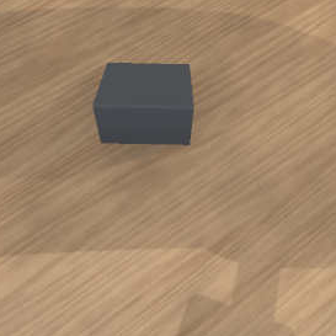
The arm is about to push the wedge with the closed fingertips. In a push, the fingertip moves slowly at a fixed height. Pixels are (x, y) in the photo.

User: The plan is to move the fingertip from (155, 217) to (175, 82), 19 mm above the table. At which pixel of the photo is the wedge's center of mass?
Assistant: (146, 102)

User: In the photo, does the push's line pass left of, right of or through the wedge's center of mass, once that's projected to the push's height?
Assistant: Right of it

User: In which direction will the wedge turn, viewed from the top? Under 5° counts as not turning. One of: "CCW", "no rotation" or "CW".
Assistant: CCW
